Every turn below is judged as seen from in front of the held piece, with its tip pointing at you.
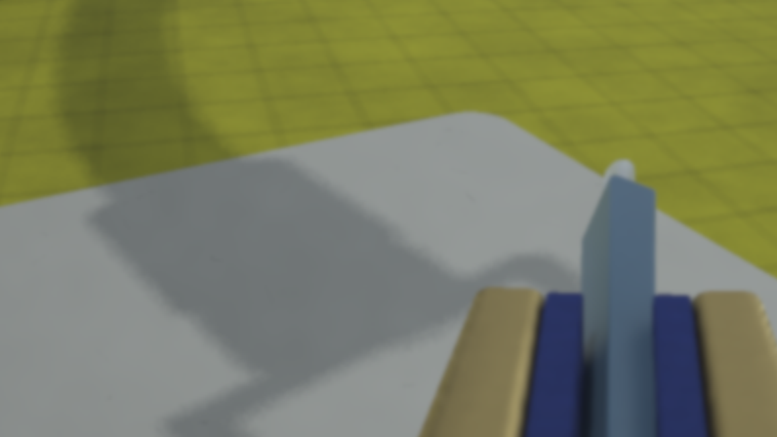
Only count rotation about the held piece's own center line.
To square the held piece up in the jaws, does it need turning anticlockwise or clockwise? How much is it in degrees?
22 deg clockwise
